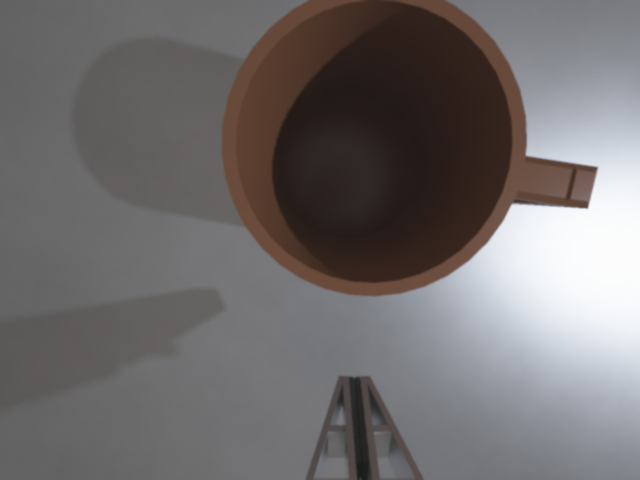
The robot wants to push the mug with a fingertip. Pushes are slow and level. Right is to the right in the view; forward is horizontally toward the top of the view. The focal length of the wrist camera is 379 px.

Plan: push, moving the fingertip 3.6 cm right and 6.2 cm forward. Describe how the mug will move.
It slides, and turns counterclockwise by about 25° (seen from above).

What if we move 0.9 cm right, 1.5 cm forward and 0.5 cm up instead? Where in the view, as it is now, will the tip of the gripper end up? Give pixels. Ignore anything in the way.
[385, 348]

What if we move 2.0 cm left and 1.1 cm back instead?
[294, 419]

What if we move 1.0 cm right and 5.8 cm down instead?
[364, 325]

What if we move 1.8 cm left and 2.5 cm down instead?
[302, 354]

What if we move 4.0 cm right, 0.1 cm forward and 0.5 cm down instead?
[469, 378]

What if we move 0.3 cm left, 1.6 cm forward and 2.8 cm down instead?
[340, 314]

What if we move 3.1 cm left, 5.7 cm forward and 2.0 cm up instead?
[242, 219]
